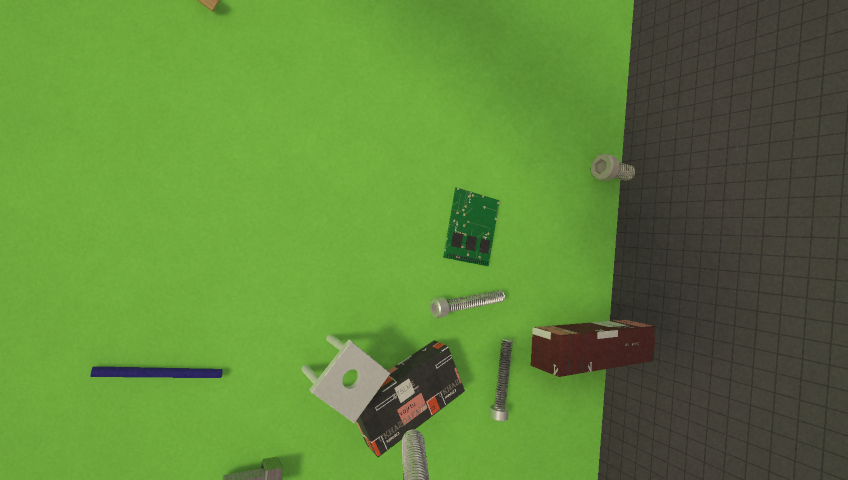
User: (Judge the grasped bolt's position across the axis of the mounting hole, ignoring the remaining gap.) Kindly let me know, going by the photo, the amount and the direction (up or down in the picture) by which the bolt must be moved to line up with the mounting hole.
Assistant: Up, 2.9 mm
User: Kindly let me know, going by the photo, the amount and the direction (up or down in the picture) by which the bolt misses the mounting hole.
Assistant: Down, 2.9 mm
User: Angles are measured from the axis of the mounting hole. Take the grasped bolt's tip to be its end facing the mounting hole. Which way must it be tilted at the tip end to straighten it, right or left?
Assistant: left
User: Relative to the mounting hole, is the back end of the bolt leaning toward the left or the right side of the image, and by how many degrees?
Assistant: Toward the left side, 27 degrees
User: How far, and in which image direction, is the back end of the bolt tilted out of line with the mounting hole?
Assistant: 27° to the left
